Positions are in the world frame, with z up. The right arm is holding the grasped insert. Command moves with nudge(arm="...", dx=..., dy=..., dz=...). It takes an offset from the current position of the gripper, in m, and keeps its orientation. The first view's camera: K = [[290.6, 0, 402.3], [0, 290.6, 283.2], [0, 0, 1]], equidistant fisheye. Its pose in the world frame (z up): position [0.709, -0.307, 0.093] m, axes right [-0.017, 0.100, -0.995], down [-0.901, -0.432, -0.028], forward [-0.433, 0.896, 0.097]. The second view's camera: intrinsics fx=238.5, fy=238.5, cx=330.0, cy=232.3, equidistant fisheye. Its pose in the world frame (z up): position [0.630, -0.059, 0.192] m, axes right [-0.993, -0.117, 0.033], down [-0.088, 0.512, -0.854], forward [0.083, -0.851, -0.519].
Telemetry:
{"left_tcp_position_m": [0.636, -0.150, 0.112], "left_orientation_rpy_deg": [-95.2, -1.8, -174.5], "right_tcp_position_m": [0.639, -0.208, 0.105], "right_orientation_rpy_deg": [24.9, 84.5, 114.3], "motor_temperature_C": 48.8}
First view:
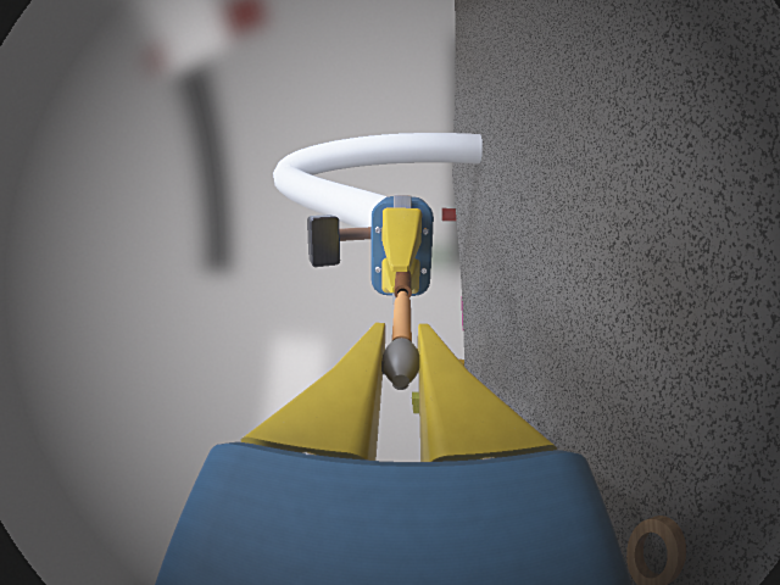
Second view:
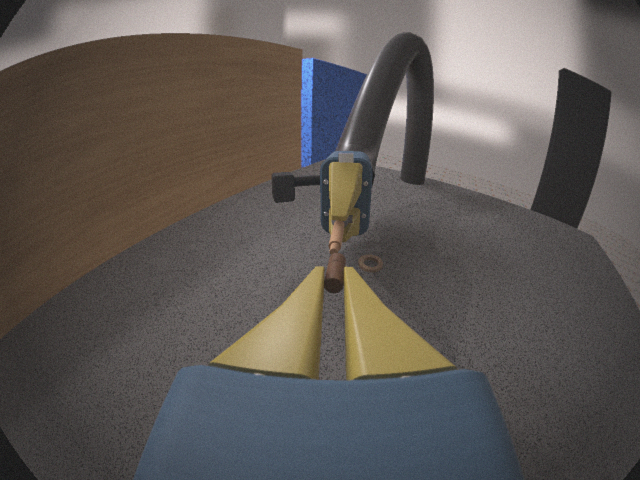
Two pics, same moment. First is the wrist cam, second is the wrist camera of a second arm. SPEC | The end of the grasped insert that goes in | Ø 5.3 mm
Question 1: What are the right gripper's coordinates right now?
[0.639, -0.208, 0.105]
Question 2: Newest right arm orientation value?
[24.9, 84.5, 114.3]
